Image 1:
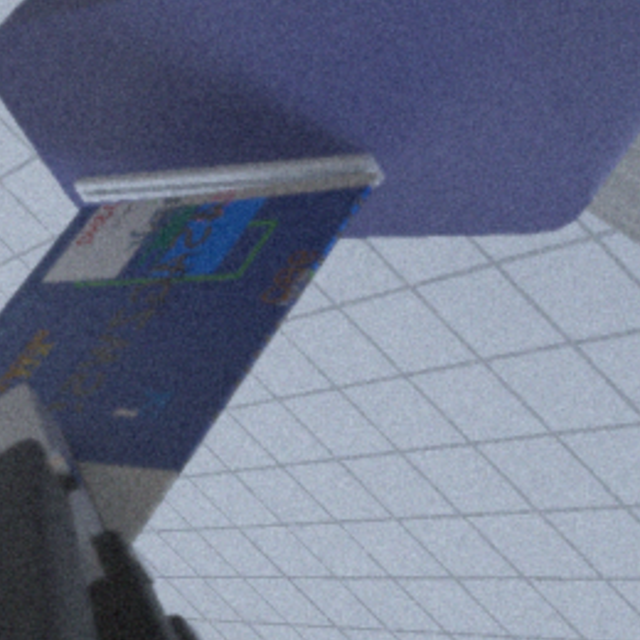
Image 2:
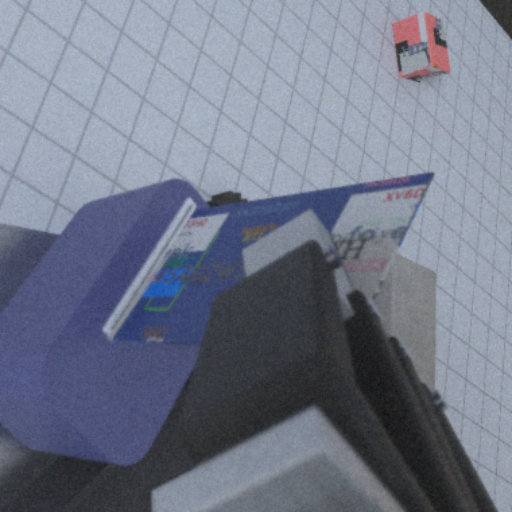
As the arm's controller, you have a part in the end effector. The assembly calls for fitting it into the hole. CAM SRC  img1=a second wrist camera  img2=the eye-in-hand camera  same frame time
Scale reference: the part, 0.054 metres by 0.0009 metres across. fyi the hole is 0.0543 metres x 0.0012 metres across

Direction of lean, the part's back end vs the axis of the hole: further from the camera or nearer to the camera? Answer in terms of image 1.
Nearer

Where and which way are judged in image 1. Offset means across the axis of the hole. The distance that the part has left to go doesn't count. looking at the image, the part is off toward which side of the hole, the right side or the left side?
the right side

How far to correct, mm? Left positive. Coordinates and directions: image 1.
1.7 mm

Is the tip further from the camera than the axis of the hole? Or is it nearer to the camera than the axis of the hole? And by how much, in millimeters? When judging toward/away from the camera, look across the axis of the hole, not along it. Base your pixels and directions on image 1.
3.0 mm nearer

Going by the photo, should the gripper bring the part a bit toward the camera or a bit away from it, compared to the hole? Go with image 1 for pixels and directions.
A bit away from the camera, 3.0 mm.

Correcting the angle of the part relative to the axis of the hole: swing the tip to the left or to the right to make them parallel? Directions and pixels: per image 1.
Right

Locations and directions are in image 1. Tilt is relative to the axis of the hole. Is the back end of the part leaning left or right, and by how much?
Right, 3°
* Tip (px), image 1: [215, 192]
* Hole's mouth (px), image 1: [206, 185]
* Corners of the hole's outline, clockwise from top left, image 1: [86, 190], [352, 171], [356, 178], [90, 196]
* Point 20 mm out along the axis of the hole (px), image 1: [132, 273]
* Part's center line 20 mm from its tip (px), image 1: [148, 283]
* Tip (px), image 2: [154, 271]
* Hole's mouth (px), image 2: [154, 263]
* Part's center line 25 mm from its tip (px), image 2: [208, 267]
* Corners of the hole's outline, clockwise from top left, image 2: [189, 205], [192, 208], [115, 328], [112, 326]
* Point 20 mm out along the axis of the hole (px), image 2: [198, 256]
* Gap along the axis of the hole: 2.2 mm
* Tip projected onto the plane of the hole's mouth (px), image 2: [150, 271]
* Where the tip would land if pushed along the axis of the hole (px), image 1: [223, 183]
